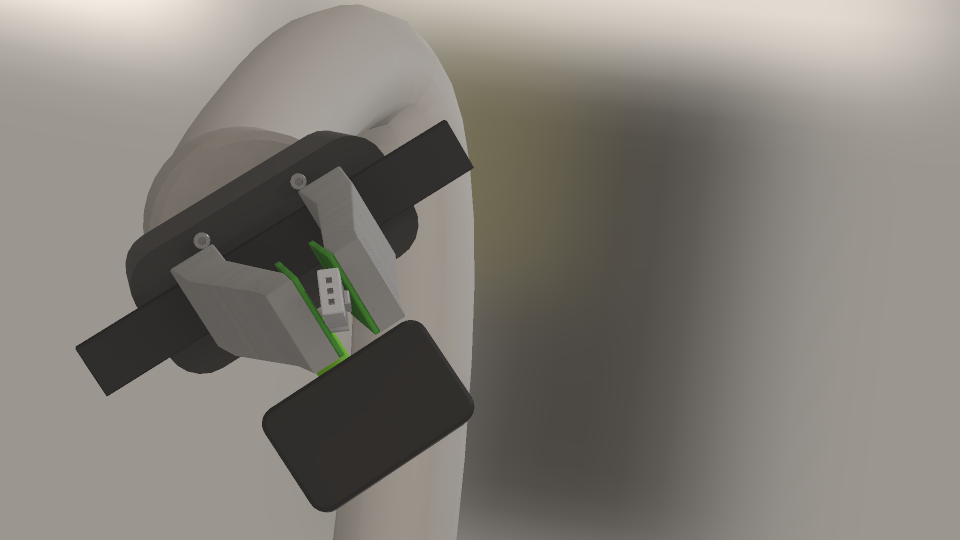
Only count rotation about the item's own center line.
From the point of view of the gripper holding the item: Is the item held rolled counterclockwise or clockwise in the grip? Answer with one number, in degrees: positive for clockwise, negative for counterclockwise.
-25
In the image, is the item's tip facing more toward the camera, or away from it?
Toward
